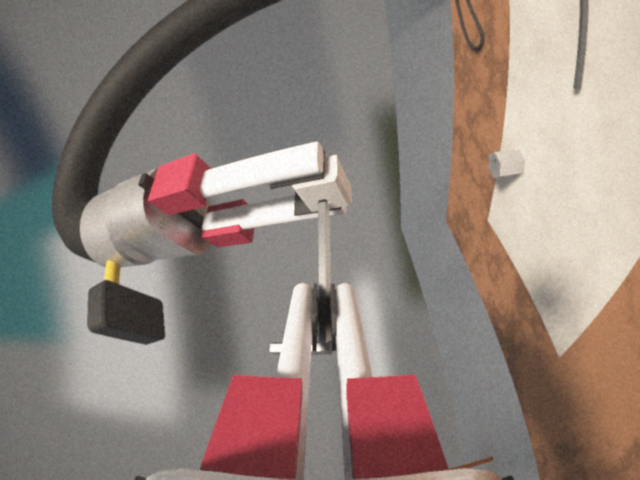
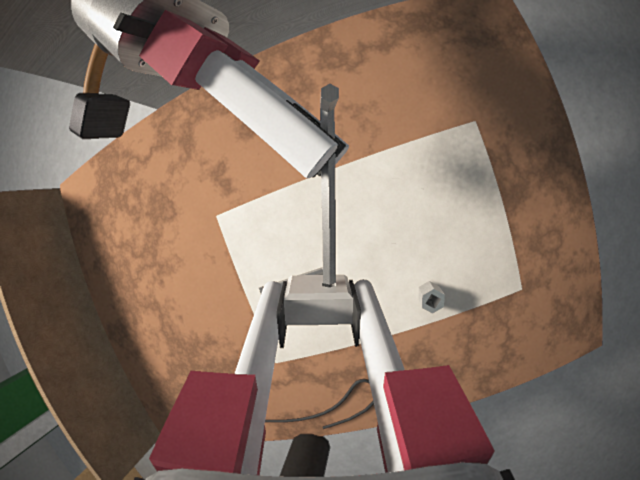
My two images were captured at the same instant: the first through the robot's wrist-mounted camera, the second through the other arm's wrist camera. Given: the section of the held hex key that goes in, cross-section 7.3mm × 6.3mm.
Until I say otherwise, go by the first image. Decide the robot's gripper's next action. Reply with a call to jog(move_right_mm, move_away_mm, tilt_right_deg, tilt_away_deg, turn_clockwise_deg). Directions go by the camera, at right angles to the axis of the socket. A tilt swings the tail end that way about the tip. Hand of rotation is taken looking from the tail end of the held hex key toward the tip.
jog(0.0, -0.2, 0, 0, 0)
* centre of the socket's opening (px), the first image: [323, 202]
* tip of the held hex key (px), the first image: [323, 204]
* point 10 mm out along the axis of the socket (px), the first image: [323, 217]
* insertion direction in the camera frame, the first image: [0.00, -0.91, 0.42]
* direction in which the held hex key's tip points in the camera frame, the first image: [0.00, -0.91, 0.42]
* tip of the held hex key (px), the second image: [329, 282]
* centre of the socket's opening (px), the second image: [328, 284]
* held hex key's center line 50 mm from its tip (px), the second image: [328, 179]
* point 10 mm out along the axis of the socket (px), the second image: [328, 265]
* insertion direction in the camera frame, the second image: [0.02, 0.96, 0.27]
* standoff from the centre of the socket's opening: 1.1 mm
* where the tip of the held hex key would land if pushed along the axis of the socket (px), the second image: [329, 284]
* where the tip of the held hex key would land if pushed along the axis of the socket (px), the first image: [323, 202]

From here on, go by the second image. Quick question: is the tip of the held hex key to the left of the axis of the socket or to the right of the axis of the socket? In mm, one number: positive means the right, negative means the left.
0.2

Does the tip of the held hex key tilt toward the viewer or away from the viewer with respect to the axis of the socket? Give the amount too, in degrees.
0°
